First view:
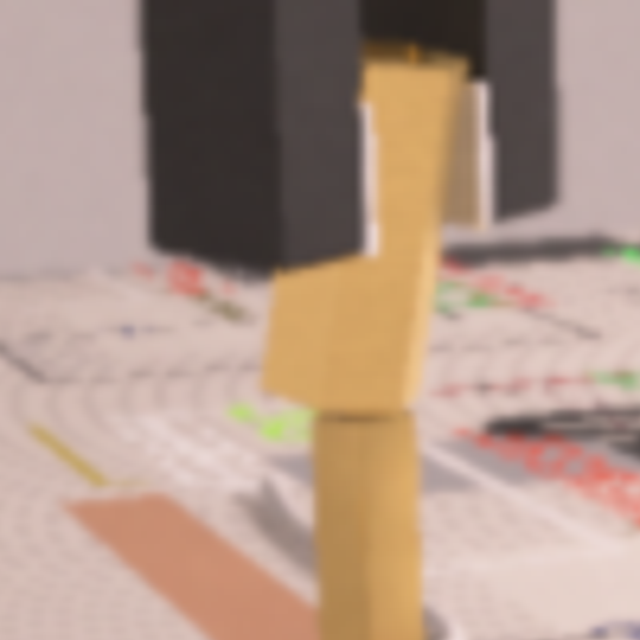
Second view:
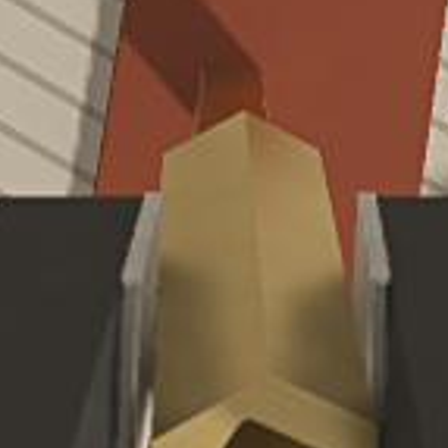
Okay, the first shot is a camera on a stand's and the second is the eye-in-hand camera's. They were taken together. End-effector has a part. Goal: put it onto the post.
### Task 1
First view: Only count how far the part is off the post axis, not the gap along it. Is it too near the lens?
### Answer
No
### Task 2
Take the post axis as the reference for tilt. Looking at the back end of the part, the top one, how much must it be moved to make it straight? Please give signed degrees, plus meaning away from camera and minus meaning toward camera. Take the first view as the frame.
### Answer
+6°
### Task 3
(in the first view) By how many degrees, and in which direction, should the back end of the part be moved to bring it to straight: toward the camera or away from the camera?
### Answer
6°, away from the camera
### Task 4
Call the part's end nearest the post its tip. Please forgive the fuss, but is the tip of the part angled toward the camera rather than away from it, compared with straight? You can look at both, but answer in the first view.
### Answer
No
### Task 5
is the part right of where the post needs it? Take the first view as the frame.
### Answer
no
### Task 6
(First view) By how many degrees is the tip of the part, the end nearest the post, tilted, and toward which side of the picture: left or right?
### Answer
9° to the left
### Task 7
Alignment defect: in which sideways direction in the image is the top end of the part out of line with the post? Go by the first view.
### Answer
Right
